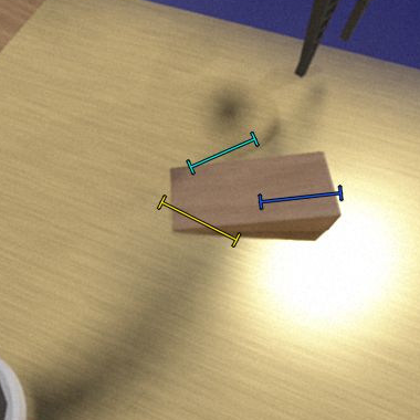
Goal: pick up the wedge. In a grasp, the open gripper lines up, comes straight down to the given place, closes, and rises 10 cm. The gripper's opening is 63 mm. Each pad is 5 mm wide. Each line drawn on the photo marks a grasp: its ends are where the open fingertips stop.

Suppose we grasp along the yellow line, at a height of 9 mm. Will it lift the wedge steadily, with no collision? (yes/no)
no
